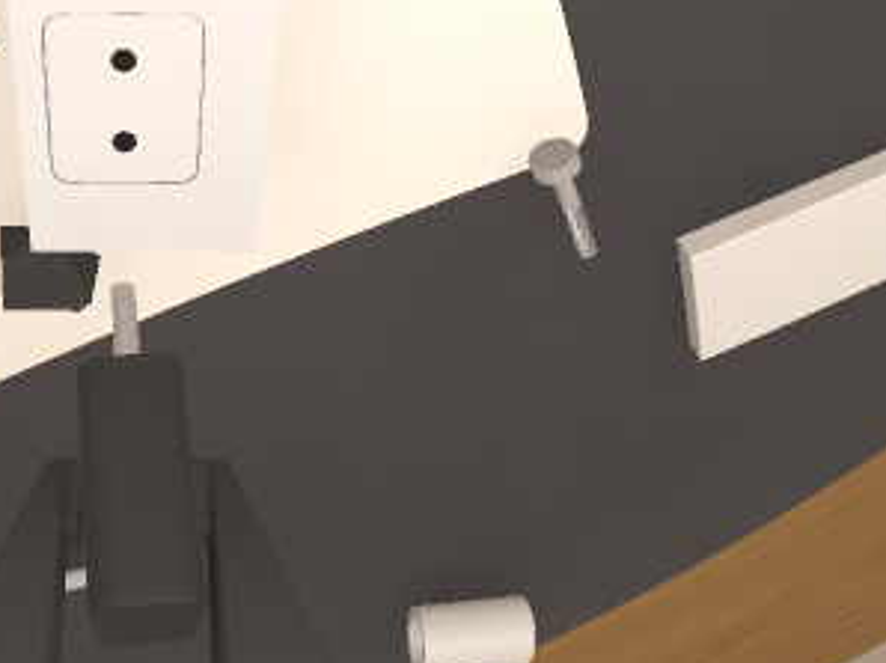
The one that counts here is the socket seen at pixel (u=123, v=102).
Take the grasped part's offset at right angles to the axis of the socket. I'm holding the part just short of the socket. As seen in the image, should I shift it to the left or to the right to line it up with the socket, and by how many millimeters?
To the left, 2 mm

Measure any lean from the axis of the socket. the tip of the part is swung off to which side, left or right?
left

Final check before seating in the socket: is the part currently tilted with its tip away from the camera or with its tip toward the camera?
It is tilted with its tip 16° toward the camera.

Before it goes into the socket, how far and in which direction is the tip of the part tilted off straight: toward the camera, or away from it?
16° toward the camera

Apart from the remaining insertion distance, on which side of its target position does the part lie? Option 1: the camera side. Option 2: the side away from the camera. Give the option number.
2

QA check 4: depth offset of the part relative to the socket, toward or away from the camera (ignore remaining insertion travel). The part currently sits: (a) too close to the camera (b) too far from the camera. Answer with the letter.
b
